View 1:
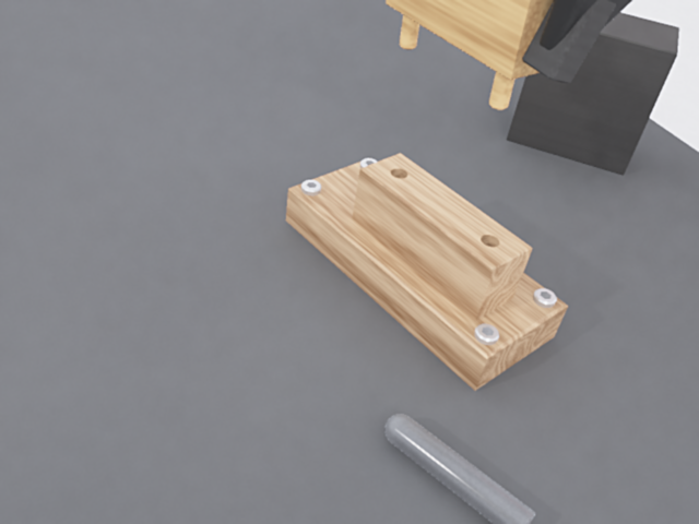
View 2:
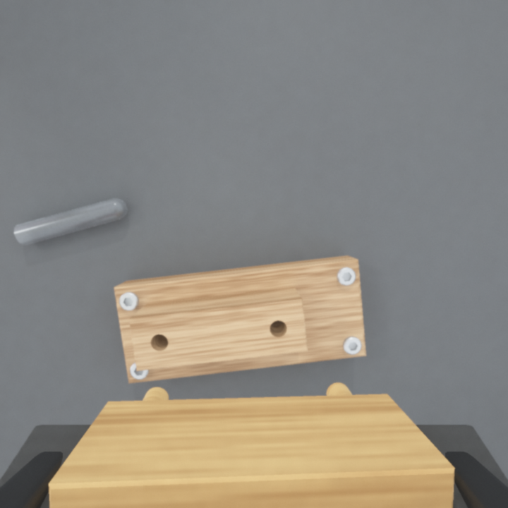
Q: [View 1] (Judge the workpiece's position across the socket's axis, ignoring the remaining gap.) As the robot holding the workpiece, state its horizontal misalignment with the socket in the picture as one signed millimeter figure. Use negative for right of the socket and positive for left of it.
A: +6.7 mm
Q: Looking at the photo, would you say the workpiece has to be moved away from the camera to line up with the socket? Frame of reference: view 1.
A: No
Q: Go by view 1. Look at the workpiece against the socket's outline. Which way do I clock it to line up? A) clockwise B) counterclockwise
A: B
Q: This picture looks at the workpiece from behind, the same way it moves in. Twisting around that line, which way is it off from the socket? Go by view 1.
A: Clockwise.
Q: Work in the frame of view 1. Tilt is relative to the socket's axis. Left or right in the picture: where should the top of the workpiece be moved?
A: Right
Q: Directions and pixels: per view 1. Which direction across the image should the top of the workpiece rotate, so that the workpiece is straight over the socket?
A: Right
